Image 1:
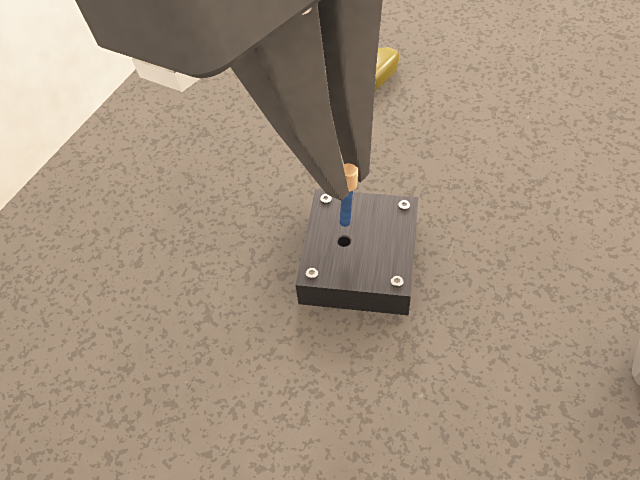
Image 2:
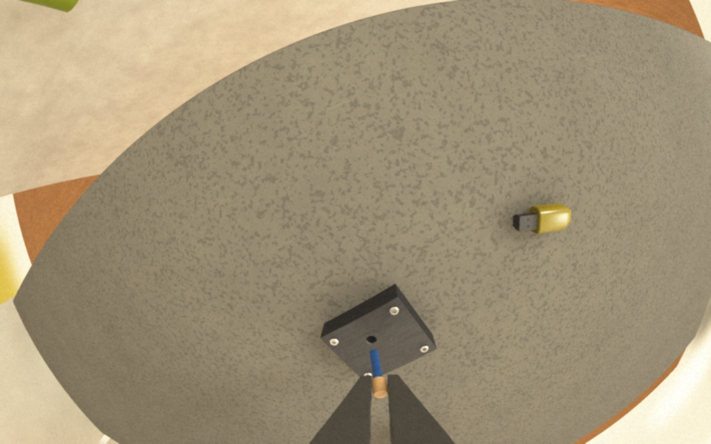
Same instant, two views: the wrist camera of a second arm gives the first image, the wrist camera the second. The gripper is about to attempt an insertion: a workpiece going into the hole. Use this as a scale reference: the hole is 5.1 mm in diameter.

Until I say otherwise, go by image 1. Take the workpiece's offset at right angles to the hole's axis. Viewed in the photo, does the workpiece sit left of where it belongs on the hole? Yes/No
No
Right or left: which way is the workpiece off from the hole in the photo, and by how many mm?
Right, 0.6 mm
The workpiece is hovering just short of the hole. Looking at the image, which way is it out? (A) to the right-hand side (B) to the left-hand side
A
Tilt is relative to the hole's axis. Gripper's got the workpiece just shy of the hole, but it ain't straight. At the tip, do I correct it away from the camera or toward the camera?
Away
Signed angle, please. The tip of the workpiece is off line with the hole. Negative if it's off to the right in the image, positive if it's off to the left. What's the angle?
4°
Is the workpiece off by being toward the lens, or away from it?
Away from the lens, 1.1 mm.
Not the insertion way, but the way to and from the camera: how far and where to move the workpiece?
1.1 mm closer to the camera
